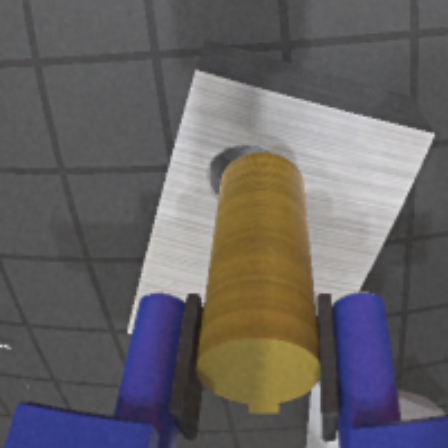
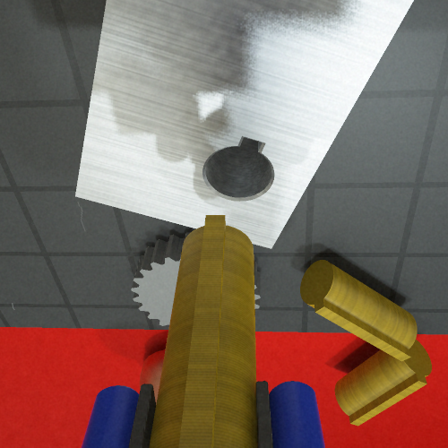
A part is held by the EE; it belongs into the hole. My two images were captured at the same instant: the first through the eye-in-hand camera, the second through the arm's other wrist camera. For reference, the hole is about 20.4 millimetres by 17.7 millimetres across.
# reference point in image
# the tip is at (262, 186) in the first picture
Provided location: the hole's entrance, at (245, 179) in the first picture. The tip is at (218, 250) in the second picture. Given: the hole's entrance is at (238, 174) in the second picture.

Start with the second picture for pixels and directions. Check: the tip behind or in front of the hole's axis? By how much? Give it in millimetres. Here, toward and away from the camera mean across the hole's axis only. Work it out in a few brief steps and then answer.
The second picture: tip at (218, 250), hole at (238, 174)
The first picture: tip at (262, 186), hole at (245, 179)
Let g be the gap along the axis, d the offset away from the second picture's camera, and s the offset to the right in the second picture
s ≈ -3.4 mm
In the second picture it looks 18.5 mm out along the axis: 0.65 g + 0.76 d + 0.02 s = 18.5
In the first picture it looks 1.5 mm out along the axis: 0.53 g - 0.85 d - 0.01 s = 1.5
Solving: g = 17.7 mm, d = 9.3 mm
Final answer: 9.3 mm behind
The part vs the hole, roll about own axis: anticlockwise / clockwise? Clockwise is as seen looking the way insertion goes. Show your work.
Across its tip, its midline runs from (183, 250) to (253, 250)
Matched to the hole, that would run from (184, 242) to (251, 258)
So it's rolled about 20° anticlockwise
Final answer: anticlockwise
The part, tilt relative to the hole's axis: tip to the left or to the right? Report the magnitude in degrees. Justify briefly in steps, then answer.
Tip at (218, 250)
30 mm back along its center line: (209, 375)
If it were straight, that would be at (204, 380)
The difference has a component of 4.5 px to the right
At about 5.45 px/mm, that's 4.5 / 5.45 = 0.8 mm
Its tail end leans asin(0.8 / 30) = 2° that way, so its tip points to the left
Final answer: 2 degrees left
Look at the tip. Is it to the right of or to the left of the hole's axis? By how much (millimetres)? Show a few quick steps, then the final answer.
Tip at (218, 250), hole at (238, 174)
Gap along the axis ≈ 17.8 mm
Pushed straight in, it lands at (223, 199)
Its miss has a component of 12.6 px to the left
Scale that way ≈ 3.7 px/mm
Offset = 12.6 / 3.7 = 3.4 mm
Final answer: 3.4 mm left
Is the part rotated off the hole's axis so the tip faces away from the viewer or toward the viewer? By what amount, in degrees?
3 degrees away
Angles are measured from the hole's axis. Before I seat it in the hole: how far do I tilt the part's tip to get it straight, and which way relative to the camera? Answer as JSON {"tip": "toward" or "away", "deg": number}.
{"tip": "toward", "deg": 3}
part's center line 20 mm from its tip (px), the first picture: (260, 251)
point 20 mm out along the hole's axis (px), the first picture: (244, 228)
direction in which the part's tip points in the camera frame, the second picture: [0.03, -0.51, 0.86]
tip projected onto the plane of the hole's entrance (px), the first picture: (261, 146)
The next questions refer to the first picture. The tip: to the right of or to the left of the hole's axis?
right
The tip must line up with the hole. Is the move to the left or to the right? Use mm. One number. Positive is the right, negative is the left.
-3.8
